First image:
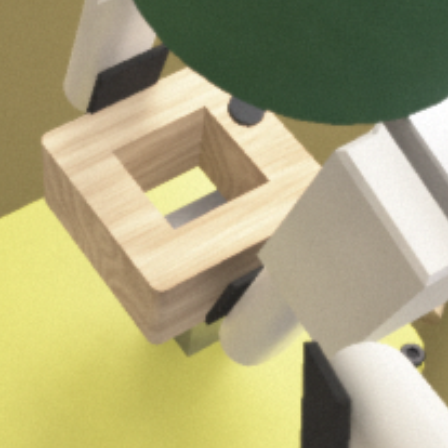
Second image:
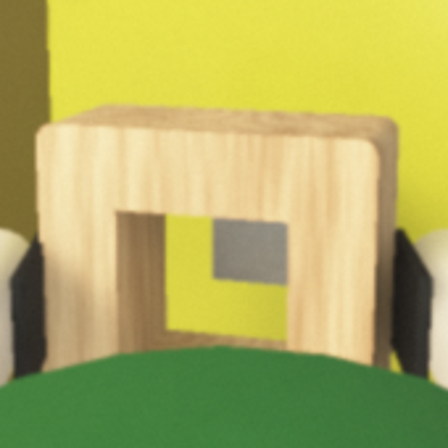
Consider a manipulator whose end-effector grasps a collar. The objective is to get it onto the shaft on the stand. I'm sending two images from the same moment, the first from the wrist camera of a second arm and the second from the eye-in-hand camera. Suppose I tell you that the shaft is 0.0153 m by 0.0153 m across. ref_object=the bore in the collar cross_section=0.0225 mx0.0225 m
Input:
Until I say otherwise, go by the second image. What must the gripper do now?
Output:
Move the collar 3 mm to the right and 4 mm toward the top of the picture. Then push it straight on.

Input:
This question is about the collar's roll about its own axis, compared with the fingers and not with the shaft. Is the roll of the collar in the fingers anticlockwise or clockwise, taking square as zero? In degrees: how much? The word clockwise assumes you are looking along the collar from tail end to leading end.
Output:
0 deg
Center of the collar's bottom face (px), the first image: (183, 224)
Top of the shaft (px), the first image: (208, 228)
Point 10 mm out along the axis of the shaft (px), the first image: (212, 199)
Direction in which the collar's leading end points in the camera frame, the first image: [-0.01, 0.56, 0.83]
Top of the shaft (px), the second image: (263, 232)
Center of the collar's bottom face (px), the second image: (241, 261)
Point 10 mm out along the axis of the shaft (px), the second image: (245, 250)
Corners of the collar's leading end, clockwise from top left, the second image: (95, 102), (400, 116), (389, 422), (101, 388)
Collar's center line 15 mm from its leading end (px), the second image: (211, 291)
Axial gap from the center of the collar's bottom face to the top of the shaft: 1 mm
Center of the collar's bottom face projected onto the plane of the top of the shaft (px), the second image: (242, 259)
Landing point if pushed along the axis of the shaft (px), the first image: (183, 227)
